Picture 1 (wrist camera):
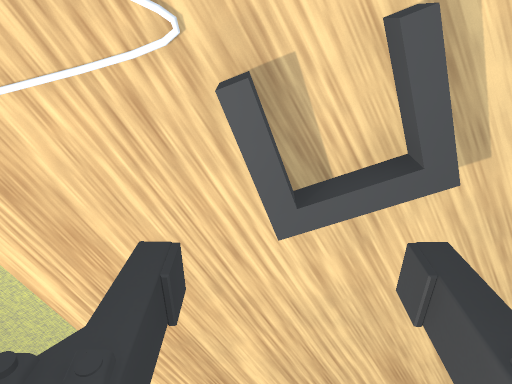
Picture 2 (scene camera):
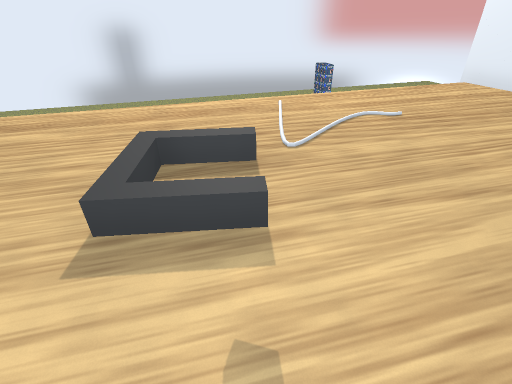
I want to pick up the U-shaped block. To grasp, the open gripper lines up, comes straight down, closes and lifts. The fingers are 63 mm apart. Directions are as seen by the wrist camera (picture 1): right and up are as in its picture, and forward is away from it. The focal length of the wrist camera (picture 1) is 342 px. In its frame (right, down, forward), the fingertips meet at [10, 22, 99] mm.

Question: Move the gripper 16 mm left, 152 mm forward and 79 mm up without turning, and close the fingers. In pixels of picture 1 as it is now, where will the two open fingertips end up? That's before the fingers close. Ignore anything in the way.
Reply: [205, 114] and [291, 114]

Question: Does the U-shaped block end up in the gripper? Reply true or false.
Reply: true

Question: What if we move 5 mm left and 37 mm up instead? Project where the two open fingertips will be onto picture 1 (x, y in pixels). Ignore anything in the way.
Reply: [167, 139] and [384, 140]
